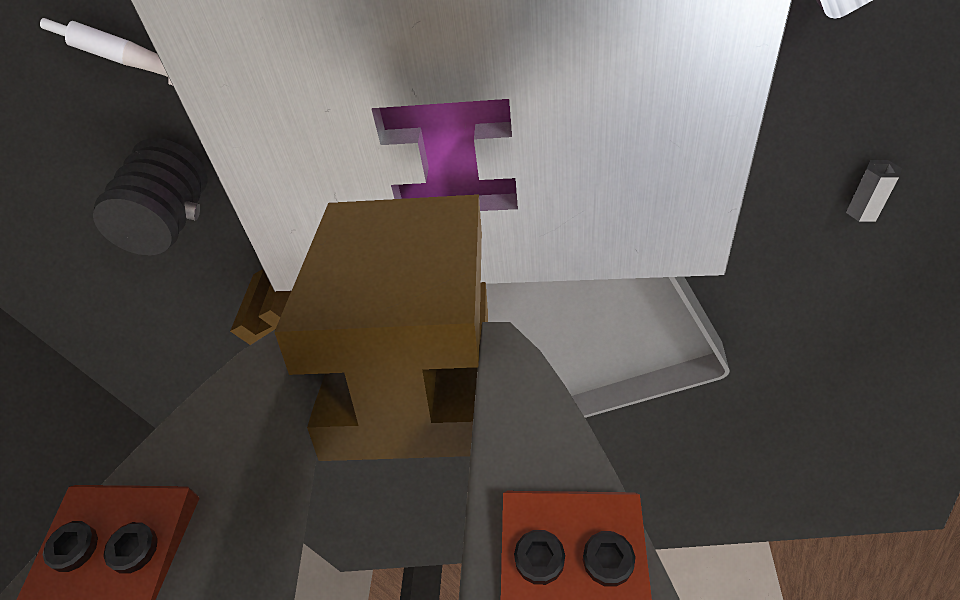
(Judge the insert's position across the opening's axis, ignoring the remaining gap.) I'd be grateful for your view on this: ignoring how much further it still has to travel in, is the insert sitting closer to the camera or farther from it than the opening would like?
farther
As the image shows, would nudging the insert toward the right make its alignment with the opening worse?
No
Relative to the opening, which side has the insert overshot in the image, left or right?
Left
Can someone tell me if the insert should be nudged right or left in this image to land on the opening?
It should be nudged right.
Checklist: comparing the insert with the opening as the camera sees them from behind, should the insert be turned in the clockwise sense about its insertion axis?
No
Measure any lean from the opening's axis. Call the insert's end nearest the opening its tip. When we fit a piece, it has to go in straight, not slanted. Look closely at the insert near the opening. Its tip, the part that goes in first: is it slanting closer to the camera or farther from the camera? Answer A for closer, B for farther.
B
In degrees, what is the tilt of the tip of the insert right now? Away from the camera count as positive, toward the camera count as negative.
+10.5°
